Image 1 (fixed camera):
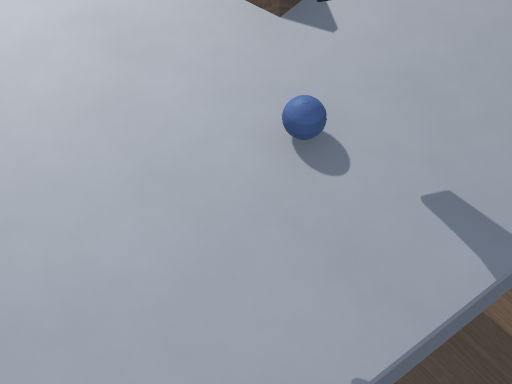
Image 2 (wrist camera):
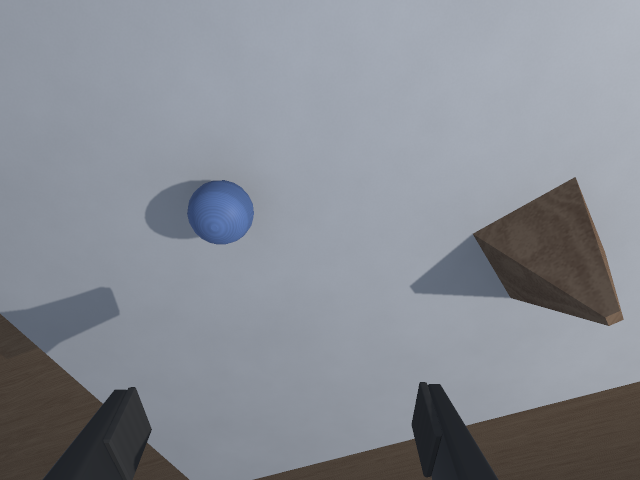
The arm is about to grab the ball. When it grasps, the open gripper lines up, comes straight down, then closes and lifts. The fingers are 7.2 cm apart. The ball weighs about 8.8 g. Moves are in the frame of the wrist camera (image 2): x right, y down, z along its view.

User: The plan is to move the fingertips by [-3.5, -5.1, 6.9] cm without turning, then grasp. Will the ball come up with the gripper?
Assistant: No

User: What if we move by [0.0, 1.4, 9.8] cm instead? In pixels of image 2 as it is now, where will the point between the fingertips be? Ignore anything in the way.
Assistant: [299, 350]

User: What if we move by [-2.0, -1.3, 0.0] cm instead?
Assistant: [206, 357]

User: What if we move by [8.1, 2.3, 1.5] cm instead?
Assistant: [547, 457]

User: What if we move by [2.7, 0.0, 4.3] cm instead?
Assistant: [364, 356]

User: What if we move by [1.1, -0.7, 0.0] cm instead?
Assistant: [322, 378]

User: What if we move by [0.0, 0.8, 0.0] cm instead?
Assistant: [280, 437]
